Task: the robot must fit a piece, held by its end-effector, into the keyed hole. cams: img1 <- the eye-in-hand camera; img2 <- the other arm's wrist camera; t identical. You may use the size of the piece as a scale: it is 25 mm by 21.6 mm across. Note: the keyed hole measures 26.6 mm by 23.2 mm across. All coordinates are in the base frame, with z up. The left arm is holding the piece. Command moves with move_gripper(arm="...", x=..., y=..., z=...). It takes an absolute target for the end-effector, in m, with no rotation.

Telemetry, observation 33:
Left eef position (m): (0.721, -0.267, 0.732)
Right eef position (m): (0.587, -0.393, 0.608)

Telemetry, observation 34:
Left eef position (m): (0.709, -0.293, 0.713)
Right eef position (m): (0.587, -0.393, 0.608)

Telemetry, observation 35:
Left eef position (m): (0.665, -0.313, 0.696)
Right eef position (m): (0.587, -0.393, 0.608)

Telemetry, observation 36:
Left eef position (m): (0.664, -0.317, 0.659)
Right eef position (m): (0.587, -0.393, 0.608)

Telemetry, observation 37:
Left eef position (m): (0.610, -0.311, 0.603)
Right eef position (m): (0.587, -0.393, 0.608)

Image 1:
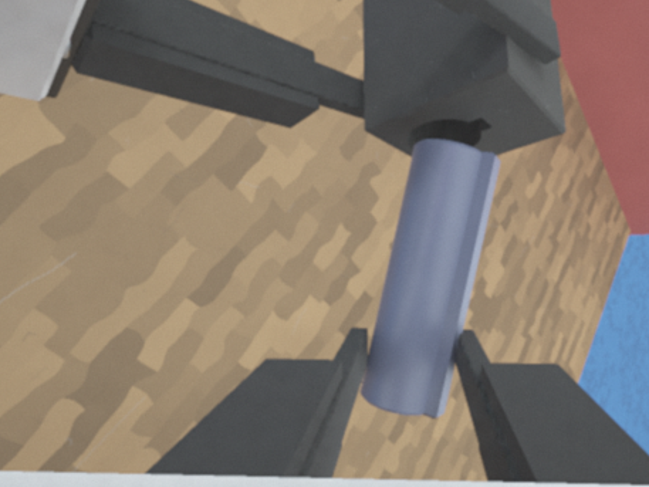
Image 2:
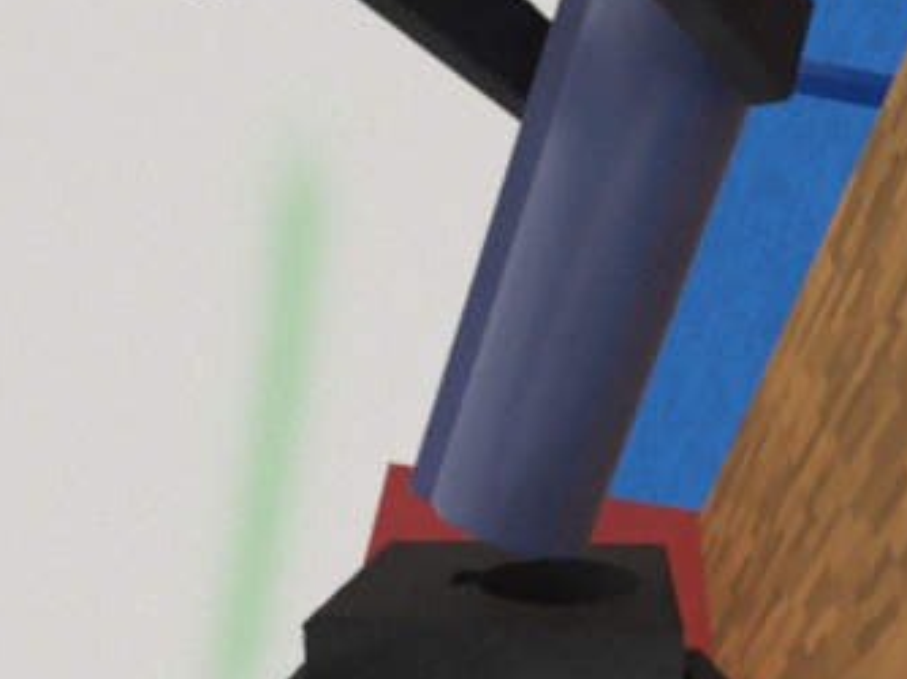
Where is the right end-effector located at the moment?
(0.587, -0.393, 0.608)
